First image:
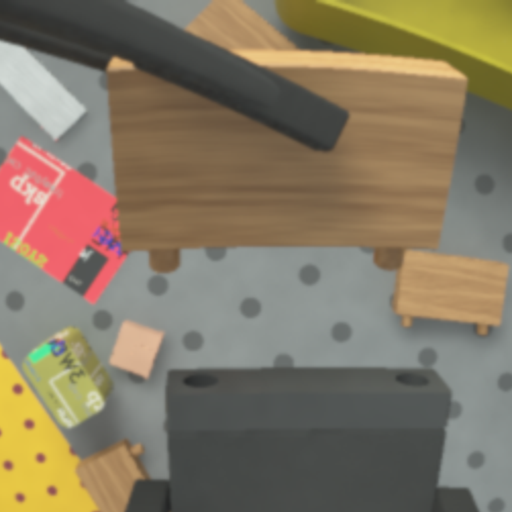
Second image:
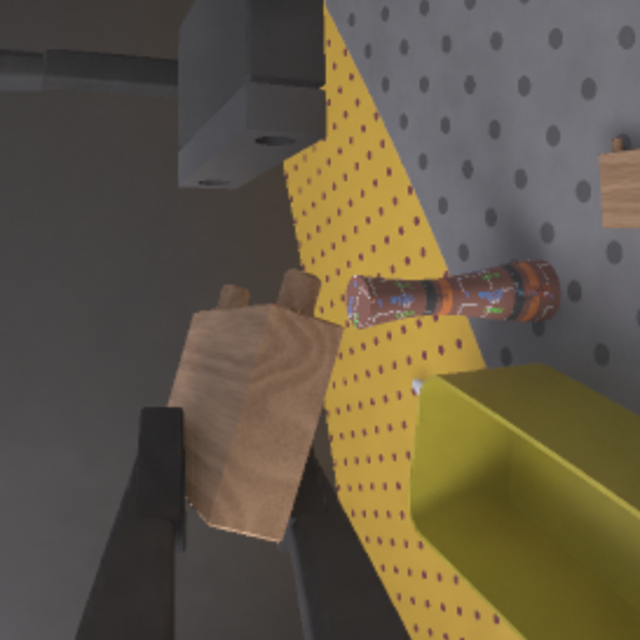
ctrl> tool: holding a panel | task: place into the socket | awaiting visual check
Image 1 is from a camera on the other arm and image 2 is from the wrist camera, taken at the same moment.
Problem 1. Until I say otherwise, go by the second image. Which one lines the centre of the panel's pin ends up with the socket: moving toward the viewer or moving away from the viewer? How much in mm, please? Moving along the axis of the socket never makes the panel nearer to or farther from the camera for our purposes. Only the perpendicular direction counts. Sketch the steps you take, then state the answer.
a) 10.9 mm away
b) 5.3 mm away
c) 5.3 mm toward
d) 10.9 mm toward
The second image: leading end at [266, 281], socket at [240, 164]
The first image: leading end at [278, 264], socket at [308, 379]
Let g be the gap along the axis, d the offset away from the second image's camera, and s the offset to the right in the second image
s ≈ 4.9 mm
In the second image it looks 21.6 mm out along the axis: 0.98 g + 0.19 d = 21.6
In the first image it looks -6.9 mm across the axis (right is positive): 0.9 d - 0.43 s = -6.9
Solving: g = 23.1 mm, d = -5.3 mm
So: b

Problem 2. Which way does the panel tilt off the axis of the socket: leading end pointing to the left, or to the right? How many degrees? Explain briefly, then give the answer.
Leading end at [266, 281]
30 mm back along its center line: [221, 437]
If it were straight, that would be at [264, 442]
The difference has a component of 42.8 px to the left
At about 5.35 px/mm, that's 42.8 / 5.35 = 8.0 mm
Its tail end leans asin(8.0 / 30) = 15° that way, so its leading end points to the right
So: Right, 15°

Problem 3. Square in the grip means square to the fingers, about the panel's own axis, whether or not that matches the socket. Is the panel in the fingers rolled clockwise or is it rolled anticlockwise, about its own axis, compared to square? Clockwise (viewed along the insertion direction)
Clockwise

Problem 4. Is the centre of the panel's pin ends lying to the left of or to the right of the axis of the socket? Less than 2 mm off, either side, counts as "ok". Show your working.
Leading end at [266, 281], socket at [240, 164]
Gap along the axis ≈ 23.1 mm
Pushed straight in, it lands at [266, 159]
Its miss has a component of 25.8 px to the right
Scale that way ≈ 5.27 px/mm
Offset = 25.8 / 5.27 = 4.9 mm
So: Right

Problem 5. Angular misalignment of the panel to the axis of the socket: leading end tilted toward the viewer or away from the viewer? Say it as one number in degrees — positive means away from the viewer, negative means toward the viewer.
5
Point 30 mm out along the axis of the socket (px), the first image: [315, 233]
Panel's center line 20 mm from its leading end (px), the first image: [283, 169]
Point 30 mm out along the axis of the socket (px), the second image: [240, 318]
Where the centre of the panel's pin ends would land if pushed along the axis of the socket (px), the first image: [275, 373]

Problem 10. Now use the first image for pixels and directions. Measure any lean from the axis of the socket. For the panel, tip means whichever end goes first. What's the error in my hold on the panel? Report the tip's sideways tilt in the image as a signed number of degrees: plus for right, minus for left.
-2°
